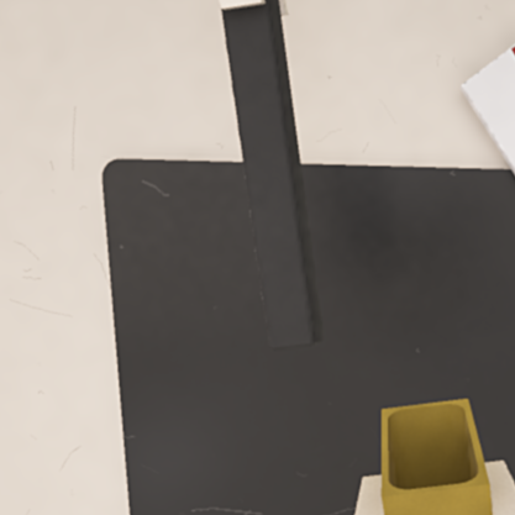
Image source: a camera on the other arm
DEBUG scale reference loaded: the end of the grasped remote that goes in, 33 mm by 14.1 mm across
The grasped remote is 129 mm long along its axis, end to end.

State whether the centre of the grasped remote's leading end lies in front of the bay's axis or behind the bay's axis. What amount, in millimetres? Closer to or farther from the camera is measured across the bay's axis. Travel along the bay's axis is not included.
Behind, 66 mm

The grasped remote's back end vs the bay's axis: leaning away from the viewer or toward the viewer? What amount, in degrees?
Away, 18 degrees

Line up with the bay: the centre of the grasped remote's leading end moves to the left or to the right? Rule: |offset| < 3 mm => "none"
Right

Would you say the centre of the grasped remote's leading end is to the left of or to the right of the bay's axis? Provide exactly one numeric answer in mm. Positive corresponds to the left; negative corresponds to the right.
31

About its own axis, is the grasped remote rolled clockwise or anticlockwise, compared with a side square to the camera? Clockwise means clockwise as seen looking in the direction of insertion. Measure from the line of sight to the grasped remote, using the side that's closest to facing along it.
Clockwise
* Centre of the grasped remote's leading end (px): (299, 346)
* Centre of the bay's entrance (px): (429, 442)
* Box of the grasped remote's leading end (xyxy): [273, 342, 321, 351]
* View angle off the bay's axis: 61 degrees
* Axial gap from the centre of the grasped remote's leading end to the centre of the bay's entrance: 6 mm
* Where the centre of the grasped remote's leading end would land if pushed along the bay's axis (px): (302, 362)
